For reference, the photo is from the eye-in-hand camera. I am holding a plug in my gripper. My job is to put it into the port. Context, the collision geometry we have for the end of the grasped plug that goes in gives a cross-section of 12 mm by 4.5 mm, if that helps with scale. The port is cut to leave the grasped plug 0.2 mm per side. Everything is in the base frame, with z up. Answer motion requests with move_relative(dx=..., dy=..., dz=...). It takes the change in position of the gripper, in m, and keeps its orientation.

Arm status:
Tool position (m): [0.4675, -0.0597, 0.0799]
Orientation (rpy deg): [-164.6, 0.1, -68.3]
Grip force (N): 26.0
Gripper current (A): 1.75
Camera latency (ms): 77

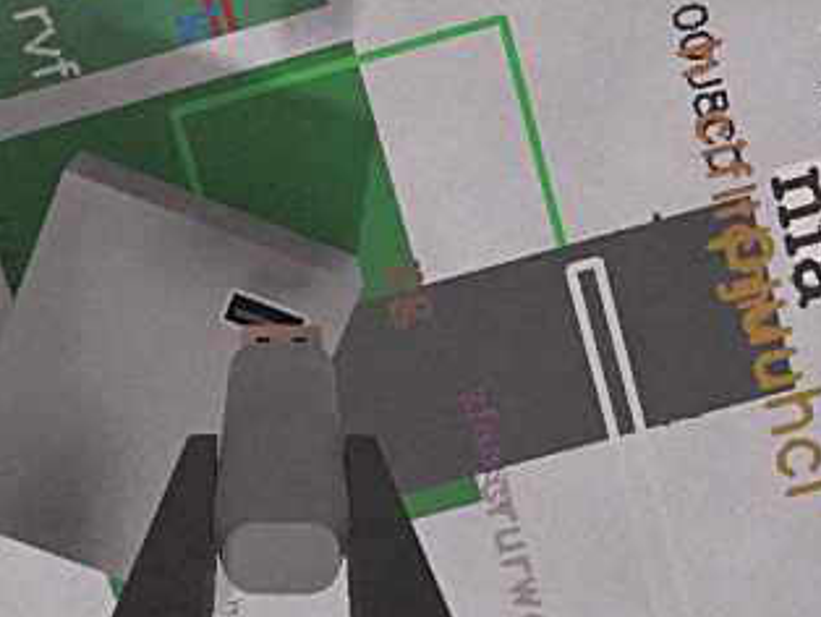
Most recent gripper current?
1.75 A

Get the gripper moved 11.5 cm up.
move_relative(dx=0.0000, dy=0.0000, dz=0.1150)
